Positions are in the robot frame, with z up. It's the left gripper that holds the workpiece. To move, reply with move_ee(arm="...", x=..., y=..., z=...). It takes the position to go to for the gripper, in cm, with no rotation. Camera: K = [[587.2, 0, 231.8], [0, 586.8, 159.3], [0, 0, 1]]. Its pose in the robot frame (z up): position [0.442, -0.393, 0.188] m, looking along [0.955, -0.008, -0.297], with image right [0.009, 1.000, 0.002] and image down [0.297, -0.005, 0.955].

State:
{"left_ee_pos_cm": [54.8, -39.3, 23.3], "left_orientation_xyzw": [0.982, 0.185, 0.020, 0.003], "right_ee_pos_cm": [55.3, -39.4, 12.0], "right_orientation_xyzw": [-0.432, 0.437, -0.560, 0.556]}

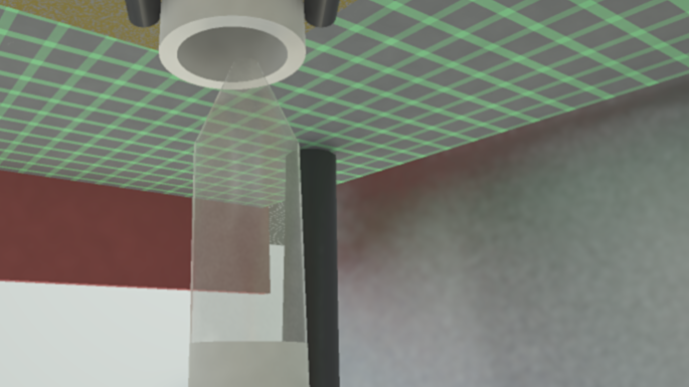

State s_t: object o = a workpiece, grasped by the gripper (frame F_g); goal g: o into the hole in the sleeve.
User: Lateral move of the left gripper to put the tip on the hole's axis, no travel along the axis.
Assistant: move_ee(arm="left", x=54.9, y=-39.6, z=23.3)
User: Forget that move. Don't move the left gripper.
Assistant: move_ee(arm="left", x=54.8, y=-39.3, z=23.3)
